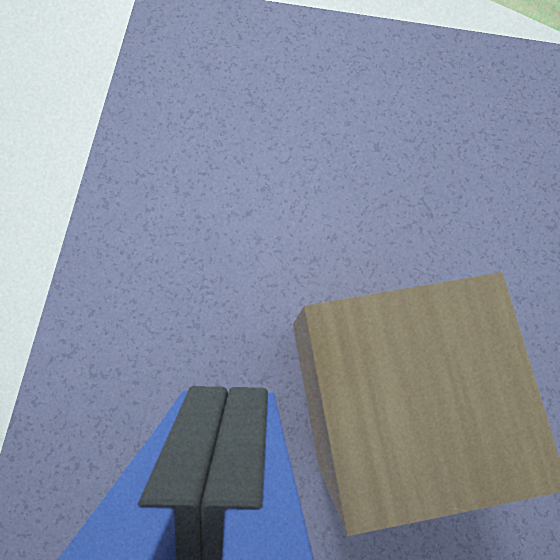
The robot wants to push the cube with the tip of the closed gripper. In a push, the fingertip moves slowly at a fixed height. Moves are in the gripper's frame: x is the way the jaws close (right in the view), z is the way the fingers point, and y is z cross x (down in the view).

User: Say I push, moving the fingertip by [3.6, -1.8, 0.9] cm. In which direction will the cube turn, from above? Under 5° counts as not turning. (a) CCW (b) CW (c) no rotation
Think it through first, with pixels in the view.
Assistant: The push goes from [228, 425] to [378, 341].
In the view, it goes mostly right.
The center of mass is at [395, 385]. Projected to the push's height, it's at [410, 389].
The push's line passes above the center of mass.
Pushing right, above the center of mass, turns it clockwise.
Answer: b

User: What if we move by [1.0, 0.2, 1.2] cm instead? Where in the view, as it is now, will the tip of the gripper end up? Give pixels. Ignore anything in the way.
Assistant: [272, 404]
